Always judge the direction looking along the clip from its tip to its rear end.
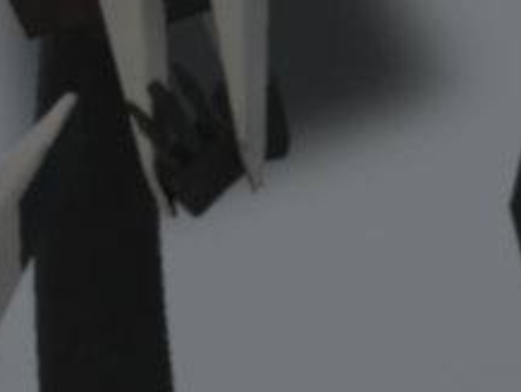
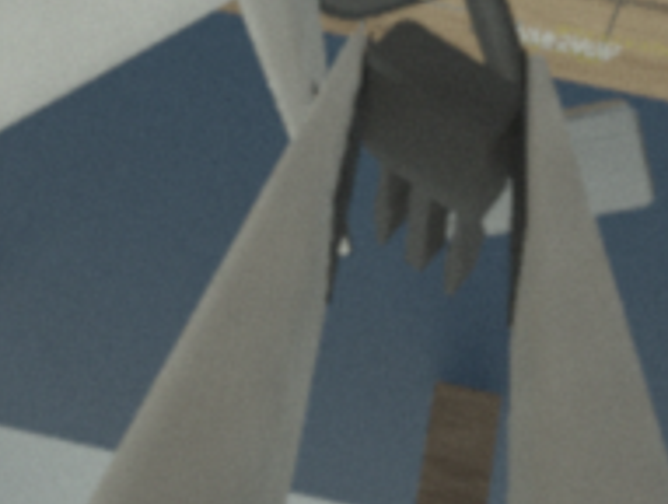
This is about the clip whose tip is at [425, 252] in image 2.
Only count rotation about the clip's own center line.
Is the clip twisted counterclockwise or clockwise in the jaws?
Counterclockwise
